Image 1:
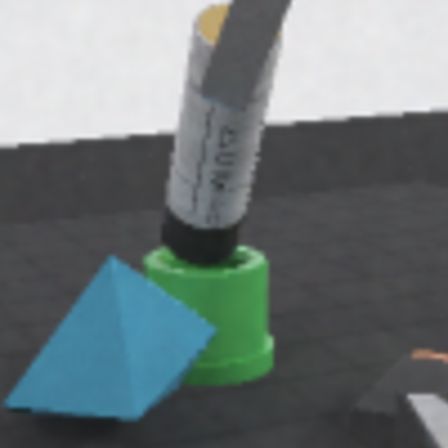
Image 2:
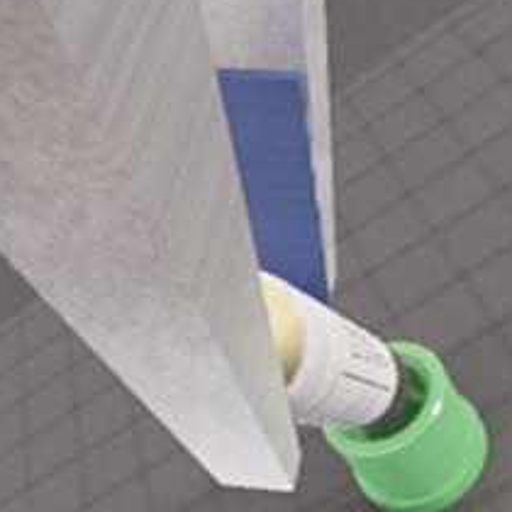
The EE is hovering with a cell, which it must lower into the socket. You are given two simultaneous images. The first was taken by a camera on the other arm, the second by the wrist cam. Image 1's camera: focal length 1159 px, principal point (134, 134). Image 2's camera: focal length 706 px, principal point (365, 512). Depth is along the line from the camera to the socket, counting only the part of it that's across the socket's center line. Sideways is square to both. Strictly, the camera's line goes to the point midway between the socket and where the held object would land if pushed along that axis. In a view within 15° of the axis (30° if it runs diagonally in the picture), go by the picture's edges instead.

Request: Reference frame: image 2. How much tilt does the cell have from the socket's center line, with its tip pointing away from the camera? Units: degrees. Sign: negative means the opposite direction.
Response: 32
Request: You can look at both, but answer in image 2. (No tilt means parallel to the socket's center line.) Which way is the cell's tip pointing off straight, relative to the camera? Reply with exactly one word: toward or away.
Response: away
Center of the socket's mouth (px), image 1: (204, 258)
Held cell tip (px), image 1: (199, 238)
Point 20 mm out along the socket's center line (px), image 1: (203, 185)
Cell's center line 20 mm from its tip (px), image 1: (209, 184)
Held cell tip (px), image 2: (365, 384)
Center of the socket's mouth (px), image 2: (380, 396)
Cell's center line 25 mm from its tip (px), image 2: (334, 374)
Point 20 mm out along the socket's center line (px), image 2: (344, 346)
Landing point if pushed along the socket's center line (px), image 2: (375, 397)
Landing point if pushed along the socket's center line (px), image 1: (199, 258)
